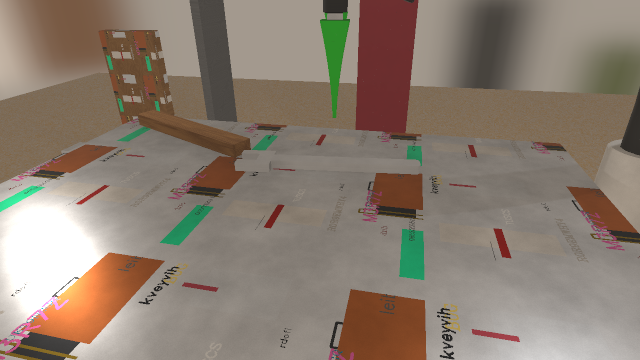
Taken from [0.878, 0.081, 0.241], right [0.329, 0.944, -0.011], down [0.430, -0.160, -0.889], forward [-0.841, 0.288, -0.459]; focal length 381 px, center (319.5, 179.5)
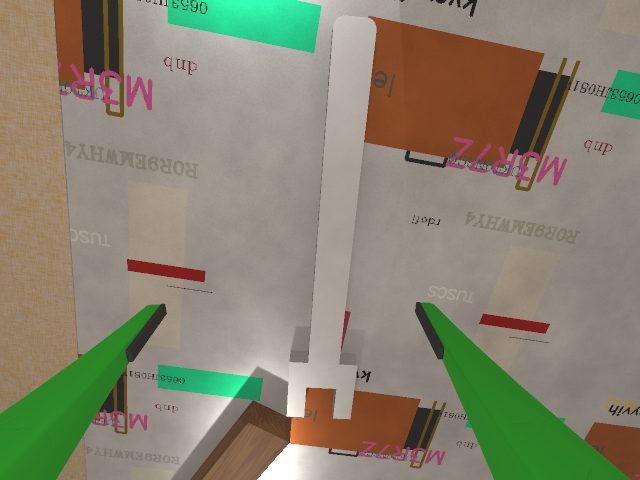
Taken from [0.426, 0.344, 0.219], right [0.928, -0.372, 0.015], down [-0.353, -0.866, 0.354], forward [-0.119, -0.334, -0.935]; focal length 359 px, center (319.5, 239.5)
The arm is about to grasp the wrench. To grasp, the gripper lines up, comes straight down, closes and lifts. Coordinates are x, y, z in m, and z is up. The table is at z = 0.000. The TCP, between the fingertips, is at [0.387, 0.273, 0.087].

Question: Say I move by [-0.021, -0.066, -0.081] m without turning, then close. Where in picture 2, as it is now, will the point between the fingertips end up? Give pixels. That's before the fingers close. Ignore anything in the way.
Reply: [307, 332]

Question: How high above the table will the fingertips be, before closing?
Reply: 0.006 m

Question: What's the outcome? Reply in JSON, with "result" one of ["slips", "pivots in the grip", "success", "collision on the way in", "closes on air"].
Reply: {"result": "pivots in the grip"}
